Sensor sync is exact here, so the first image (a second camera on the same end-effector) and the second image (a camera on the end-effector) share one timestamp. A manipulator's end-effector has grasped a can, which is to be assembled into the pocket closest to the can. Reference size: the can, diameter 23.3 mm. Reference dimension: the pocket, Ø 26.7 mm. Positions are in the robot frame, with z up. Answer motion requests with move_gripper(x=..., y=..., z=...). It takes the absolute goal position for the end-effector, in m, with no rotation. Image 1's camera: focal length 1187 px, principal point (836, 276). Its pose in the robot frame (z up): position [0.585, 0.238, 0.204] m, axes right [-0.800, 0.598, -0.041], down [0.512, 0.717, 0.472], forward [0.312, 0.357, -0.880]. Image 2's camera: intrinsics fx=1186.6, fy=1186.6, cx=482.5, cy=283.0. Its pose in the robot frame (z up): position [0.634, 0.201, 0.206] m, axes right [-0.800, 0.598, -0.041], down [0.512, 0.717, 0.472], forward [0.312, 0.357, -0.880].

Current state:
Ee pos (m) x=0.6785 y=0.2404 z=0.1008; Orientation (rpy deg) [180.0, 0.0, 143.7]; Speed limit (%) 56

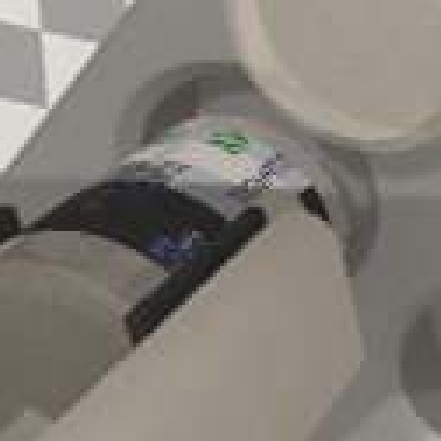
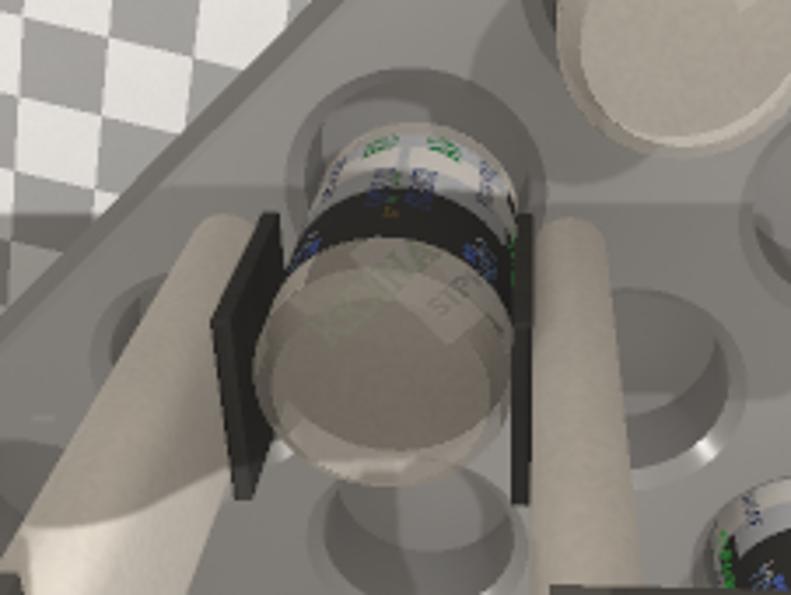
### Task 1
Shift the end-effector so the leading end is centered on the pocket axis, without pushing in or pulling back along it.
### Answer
move_gripper(x=0.6777, y=0.2386, z=0.1008)
